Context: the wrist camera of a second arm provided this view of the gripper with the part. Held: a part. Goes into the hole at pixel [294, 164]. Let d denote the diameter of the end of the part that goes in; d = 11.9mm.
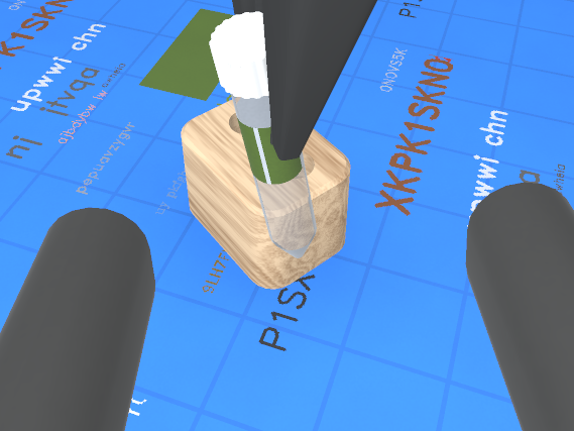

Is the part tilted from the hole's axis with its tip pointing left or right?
Right

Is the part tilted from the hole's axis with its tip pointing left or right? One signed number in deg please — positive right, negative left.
8

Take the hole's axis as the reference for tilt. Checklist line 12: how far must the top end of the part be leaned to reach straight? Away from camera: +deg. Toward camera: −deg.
6°

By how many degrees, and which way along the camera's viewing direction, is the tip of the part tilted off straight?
6° away from the camera

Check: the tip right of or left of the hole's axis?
Right

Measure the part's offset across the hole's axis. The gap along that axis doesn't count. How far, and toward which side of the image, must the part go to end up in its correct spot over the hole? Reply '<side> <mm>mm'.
left 1.3mm

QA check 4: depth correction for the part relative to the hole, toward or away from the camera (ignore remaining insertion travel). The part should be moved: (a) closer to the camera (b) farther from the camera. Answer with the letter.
b

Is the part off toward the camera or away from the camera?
toward the camera

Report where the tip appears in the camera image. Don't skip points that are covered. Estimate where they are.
(298, 253)

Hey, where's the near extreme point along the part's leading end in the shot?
(298, 258)

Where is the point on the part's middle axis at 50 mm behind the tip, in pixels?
(268, 123)

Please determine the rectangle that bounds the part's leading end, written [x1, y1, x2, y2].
[292, 248, 303, 258]

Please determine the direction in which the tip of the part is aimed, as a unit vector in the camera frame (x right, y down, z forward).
[0.14, 0.72, 0.68]

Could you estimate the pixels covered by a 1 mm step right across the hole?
3.2

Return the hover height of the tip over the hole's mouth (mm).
10.5 mm

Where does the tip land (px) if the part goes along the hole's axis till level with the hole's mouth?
(297, 278)
